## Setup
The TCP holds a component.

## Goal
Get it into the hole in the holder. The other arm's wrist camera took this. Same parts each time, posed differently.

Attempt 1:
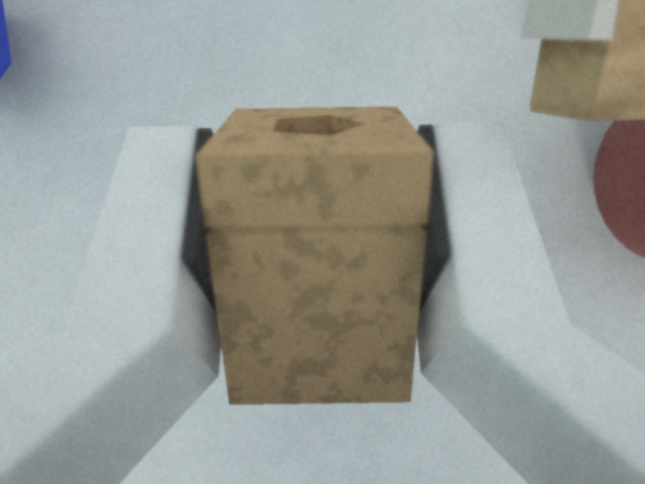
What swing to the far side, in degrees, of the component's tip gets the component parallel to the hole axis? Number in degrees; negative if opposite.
1.9
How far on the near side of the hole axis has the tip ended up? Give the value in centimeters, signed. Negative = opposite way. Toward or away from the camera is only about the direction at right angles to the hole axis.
0.00
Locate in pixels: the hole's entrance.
(315, 124)

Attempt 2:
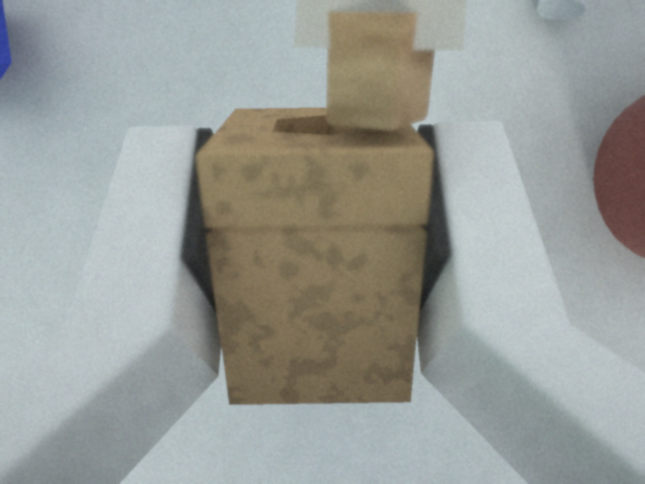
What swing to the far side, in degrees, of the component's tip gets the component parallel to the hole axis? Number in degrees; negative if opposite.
0.0
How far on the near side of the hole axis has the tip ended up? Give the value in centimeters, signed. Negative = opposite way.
0.56
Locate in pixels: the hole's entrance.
(315, 124)

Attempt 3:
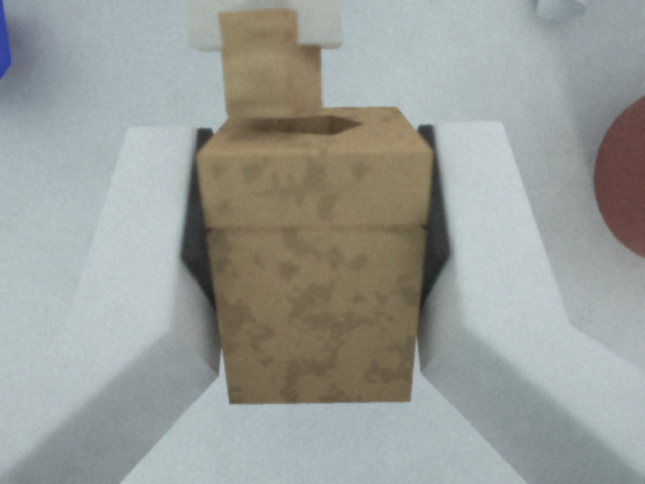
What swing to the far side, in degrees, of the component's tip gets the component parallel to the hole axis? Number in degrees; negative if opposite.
9.2
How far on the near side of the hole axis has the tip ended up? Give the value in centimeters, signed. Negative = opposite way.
0.20
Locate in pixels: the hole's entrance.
(315, 124)

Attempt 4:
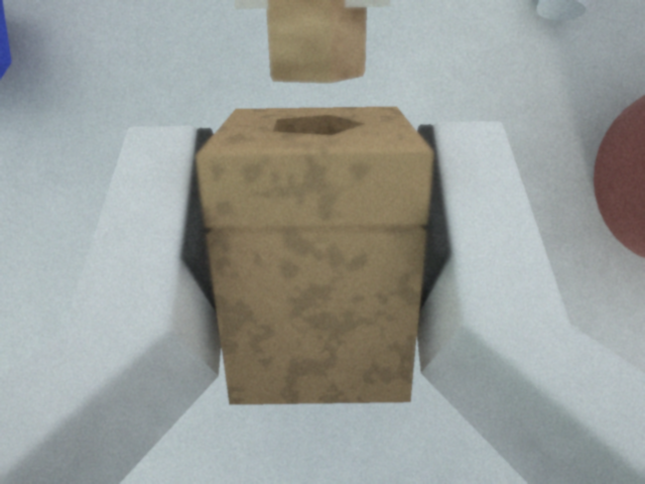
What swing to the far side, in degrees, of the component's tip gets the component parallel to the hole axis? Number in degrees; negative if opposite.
0.0
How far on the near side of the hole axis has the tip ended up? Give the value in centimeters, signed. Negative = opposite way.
0.00
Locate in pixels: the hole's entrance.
(315, 124)

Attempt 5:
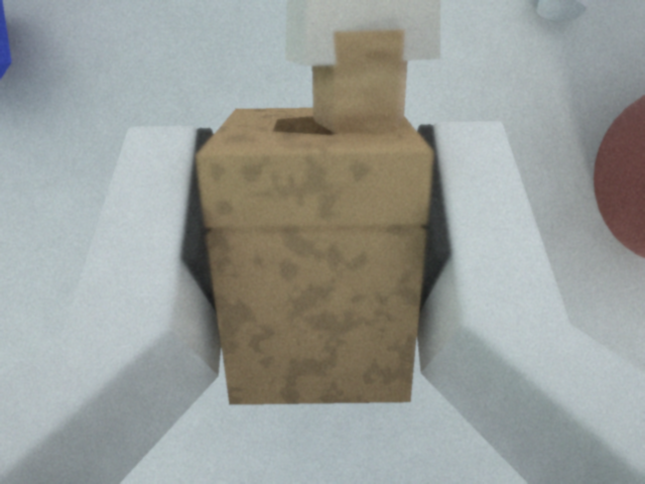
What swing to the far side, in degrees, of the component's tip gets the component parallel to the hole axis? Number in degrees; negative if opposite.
0.0
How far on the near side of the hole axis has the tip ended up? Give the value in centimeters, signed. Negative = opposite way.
0.05
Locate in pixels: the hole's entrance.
(315, 124)

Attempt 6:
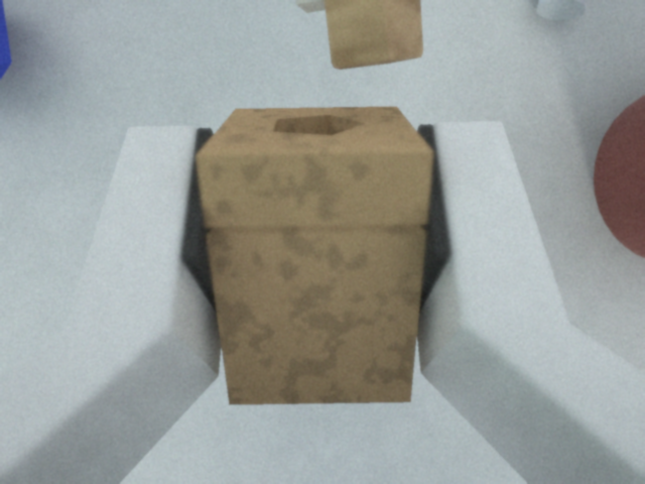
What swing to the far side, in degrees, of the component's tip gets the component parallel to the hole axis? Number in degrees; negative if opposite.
8.4
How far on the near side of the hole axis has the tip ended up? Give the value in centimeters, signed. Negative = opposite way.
-0.33
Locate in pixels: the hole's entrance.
(315, 124)

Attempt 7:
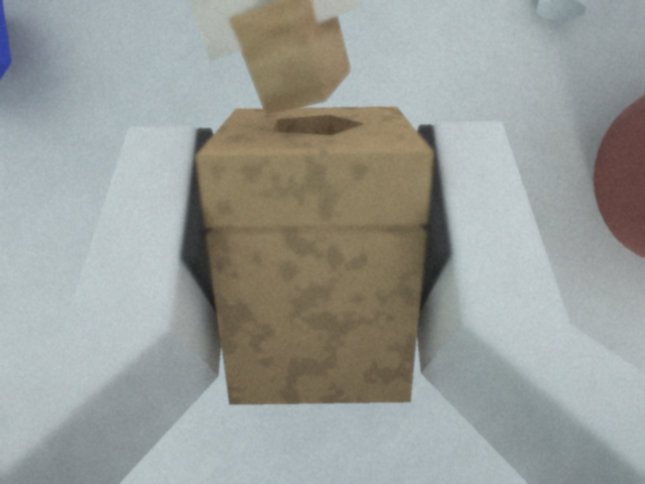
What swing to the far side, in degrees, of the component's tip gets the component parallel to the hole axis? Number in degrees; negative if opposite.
-13.7
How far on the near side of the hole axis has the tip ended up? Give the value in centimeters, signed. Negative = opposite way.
0.15
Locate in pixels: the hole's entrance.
(315, 124)

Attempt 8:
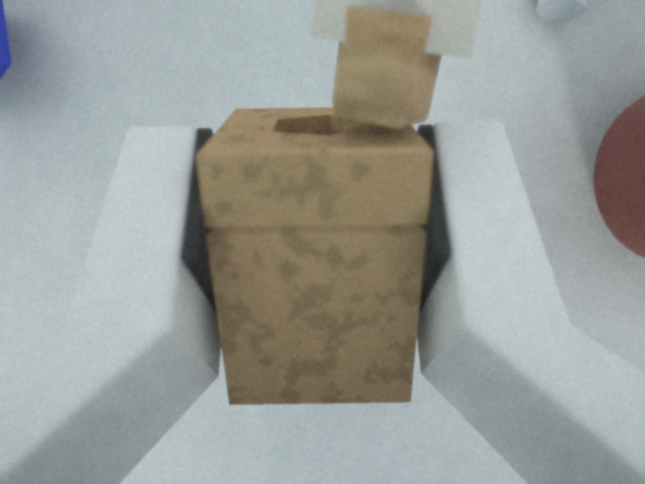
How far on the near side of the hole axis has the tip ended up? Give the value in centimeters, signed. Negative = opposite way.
0.43
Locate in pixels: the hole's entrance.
(315, 124)
